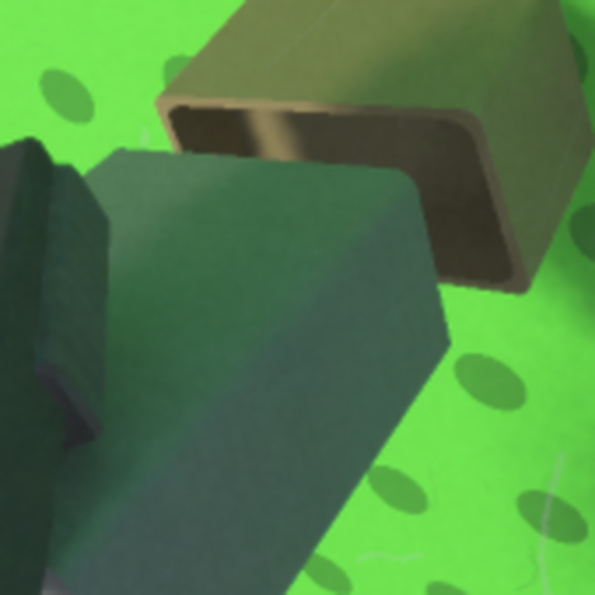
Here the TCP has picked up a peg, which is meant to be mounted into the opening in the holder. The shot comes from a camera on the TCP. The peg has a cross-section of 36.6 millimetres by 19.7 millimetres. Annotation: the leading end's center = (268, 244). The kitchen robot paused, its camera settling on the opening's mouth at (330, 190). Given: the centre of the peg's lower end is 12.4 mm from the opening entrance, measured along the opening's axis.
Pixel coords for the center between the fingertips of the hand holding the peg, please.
(105, 350)
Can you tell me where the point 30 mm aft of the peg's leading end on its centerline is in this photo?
(84, 437)
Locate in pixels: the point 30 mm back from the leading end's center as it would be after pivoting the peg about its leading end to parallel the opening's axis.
(102, 482)
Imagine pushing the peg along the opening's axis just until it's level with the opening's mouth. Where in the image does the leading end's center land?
(321, 168)
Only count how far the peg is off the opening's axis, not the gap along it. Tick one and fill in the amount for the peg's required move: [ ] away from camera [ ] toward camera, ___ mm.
Away from camera, 2 mm
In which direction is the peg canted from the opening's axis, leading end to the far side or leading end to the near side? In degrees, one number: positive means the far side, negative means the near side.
7
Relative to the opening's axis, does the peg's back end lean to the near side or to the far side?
Near side
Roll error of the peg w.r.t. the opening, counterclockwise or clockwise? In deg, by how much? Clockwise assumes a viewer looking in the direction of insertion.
0°
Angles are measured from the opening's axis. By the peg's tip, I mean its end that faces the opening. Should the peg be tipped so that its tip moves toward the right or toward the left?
Its tip should move toward the left.
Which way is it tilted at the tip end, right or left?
right
